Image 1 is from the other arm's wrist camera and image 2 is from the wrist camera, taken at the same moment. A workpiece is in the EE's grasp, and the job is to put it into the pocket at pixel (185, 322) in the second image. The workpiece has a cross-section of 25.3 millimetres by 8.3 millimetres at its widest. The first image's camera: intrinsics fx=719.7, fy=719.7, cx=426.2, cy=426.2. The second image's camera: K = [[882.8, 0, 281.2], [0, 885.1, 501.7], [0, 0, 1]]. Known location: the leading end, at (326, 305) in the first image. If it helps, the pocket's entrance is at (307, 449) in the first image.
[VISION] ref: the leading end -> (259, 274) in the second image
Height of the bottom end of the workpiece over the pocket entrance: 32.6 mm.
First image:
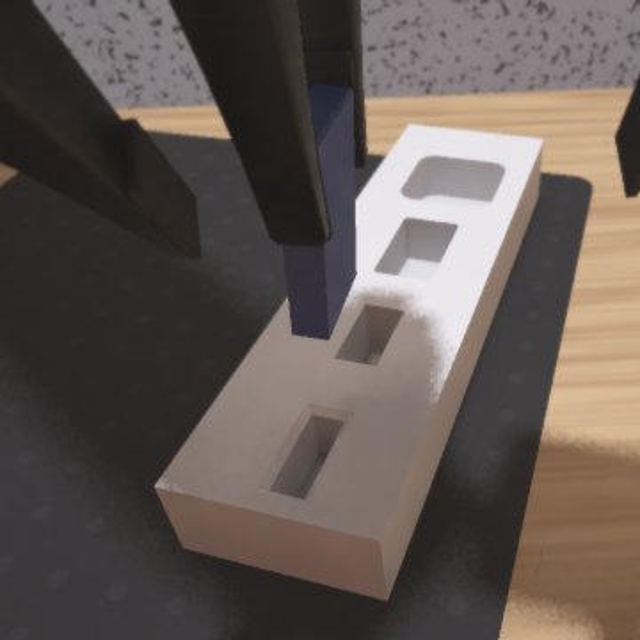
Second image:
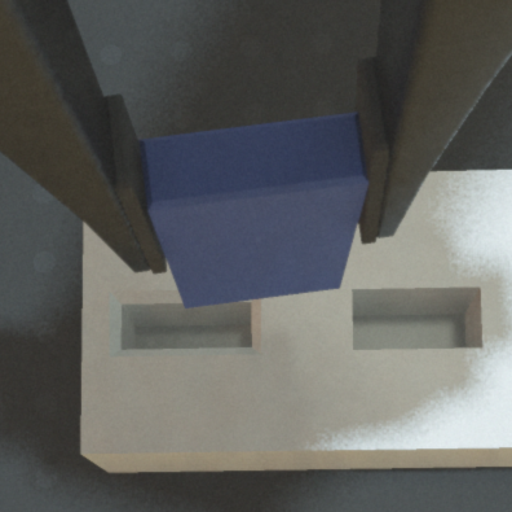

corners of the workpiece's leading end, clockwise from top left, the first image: (325, 273), (353, 277), (327, 340), (296, 335)
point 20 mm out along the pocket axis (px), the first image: (295, 391)
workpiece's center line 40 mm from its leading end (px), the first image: (316, 132)
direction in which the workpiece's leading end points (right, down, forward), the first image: [-0.05, 0.69, 0.72]
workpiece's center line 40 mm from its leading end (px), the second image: (254, 173)
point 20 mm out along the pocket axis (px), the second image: (170, 287)
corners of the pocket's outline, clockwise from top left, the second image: (119, 300), (250, 298), (251, 344), (119, 346)
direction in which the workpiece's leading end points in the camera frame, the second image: [-0.01, 0.04, 1.00]
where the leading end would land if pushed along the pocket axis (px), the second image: (266, 334)
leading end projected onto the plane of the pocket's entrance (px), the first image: (341, 406)

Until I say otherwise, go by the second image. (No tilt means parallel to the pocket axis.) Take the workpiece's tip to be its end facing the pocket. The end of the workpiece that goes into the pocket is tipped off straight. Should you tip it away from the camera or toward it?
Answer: toward

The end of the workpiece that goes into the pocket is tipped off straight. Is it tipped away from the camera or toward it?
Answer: away

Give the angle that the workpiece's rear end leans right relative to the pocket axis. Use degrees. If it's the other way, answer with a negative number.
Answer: 0.7

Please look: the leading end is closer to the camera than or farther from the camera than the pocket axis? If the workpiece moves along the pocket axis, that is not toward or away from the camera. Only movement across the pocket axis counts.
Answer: closer

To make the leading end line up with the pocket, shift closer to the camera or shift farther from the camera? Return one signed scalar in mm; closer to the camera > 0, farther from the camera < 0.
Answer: -6.7

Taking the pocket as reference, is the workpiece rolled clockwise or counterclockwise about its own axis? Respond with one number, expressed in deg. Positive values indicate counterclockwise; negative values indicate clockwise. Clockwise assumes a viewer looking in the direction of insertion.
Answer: 6.9

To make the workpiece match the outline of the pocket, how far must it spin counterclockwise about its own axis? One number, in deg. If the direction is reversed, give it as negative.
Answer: -6.9
